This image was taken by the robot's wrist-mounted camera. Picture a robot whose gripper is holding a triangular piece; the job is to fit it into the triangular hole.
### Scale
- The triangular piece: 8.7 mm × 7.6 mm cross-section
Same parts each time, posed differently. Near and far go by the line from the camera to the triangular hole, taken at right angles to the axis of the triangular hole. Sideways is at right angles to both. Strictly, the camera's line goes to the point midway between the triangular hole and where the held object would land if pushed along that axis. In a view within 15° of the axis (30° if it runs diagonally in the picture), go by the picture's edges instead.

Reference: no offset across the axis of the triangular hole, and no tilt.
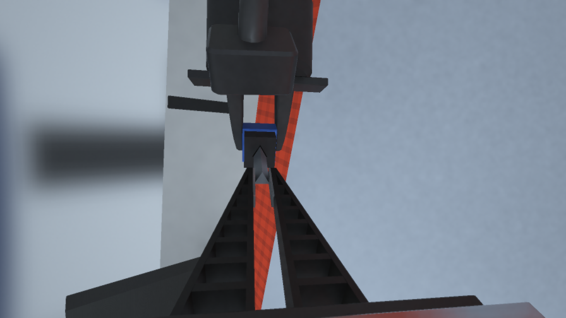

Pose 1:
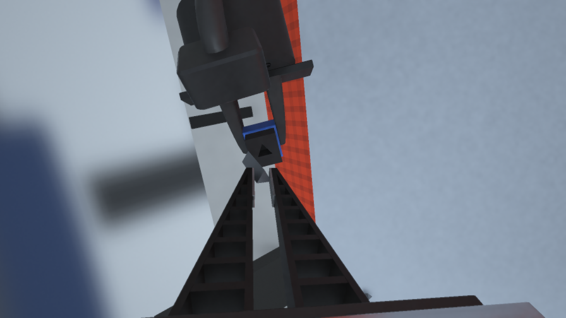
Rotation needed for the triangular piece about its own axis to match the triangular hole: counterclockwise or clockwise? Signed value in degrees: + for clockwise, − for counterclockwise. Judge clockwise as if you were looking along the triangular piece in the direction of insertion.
-17

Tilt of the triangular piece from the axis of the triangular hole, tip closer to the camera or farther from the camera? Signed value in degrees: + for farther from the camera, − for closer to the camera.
5

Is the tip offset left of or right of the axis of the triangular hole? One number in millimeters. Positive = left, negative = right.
11

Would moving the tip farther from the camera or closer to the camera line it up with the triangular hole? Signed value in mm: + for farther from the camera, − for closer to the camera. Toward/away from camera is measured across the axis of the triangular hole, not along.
-2

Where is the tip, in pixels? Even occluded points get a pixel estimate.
x=248, y=157

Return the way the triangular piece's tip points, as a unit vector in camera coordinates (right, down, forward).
[-0.38, -0.32, 0.87]

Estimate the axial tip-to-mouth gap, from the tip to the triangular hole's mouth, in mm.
6 mm

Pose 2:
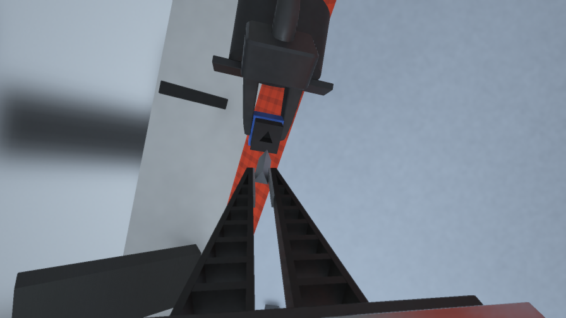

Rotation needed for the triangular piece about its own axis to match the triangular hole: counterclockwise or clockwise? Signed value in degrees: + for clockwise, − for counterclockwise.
1

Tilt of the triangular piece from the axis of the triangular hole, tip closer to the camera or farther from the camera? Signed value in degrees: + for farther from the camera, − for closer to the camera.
5

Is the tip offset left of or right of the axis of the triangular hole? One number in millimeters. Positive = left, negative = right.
2

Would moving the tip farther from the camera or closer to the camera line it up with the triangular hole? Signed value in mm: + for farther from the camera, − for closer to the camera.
-3

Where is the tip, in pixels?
x=265, y=156

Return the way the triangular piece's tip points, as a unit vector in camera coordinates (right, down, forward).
[0.01, -0.37, 0.93]

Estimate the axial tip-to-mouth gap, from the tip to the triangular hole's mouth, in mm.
25 mm

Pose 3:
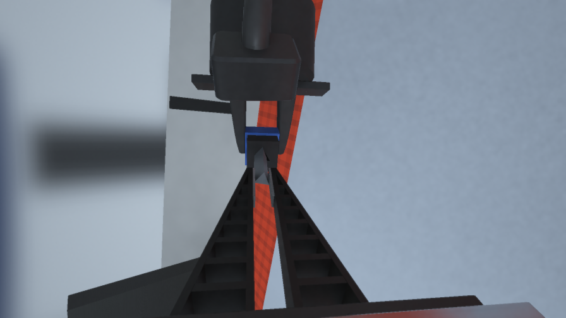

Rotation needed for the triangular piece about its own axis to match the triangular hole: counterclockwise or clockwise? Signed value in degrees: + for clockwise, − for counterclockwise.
-10

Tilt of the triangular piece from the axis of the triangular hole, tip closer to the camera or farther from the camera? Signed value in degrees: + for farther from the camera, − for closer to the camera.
0

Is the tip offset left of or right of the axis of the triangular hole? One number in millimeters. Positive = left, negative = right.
1

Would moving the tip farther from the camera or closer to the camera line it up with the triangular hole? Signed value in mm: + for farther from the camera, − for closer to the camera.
3

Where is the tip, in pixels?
x=261, y=153

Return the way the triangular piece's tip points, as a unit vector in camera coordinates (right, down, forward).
[-0.10, -0.43, 0.90]

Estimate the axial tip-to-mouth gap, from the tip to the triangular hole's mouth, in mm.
1 mm

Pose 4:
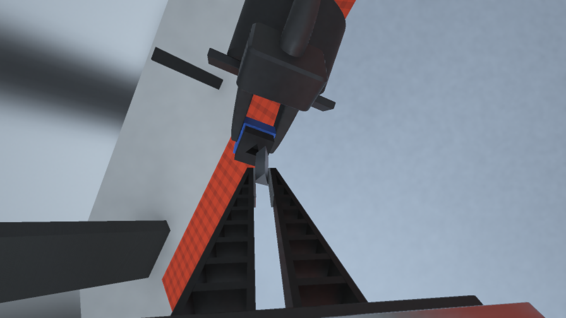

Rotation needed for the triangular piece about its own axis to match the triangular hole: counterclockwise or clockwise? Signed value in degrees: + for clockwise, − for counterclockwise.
4

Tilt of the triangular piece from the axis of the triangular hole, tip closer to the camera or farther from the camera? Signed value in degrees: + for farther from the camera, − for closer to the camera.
1

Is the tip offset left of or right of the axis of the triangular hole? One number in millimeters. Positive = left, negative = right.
-6

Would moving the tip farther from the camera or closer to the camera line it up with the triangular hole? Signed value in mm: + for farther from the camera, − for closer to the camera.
2

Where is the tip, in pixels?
x=263, y=151

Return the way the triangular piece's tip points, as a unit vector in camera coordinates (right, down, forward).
[-0.05, -0.48, 0.88]

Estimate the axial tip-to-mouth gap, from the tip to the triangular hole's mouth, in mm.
5 mm

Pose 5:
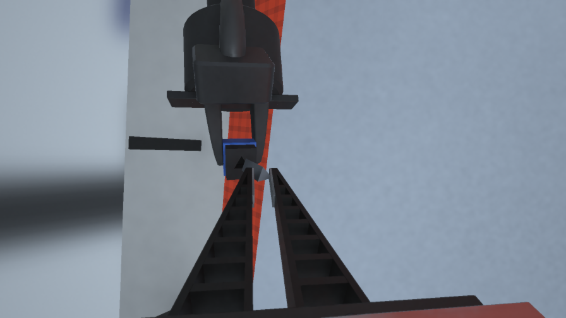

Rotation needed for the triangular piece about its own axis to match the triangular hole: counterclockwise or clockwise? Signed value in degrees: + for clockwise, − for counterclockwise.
8

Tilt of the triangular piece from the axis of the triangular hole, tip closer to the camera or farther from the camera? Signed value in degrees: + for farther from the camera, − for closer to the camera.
6

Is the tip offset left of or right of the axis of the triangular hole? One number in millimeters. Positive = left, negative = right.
-3

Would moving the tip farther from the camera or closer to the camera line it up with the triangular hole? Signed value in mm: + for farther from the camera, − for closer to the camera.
1

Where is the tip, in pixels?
x=247, y=165

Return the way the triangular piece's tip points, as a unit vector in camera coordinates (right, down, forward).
[-0.40, -0.13, 0.91]

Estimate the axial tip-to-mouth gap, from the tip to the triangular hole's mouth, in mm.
9 mm

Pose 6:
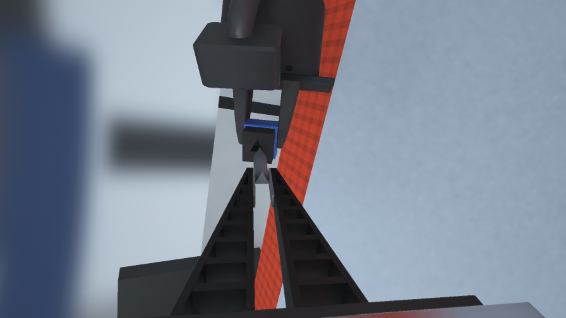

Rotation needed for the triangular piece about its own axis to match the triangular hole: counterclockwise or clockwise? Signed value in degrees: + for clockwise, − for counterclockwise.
0

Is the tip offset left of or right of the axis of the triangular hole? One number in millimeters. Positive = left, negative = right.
-3

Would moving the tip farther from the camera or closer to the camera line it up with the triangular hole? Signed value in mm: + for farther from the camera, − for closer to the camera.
0

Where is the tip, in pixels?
x=259, y=153

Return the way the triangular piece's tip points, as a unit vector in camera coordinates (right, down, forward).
[-0.12, -0.44, 0.89]

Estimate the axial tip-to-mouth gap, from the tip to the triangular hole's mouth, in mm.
6 mm

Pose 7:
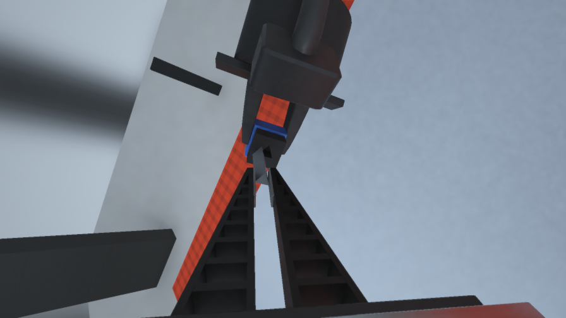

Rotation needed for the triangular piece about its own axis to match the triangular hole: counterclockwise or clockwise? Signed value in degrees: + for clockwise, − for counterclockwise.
1

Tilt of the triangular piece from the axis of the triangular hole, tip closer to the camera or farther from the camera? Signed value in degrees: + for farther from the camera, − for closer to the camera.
1

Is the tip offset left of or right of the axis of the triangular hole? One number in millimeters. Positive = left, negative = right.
5

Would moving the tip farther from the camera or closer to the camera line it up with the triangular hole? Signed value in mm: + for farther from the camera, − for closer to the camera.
2

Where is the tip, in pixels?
x=259, y=152

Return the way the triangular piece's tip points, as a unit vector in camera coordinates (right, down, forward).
[-0.14, -0.45, 0.88]

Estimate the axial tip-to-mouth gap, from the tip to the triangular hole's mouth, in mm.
3 mm
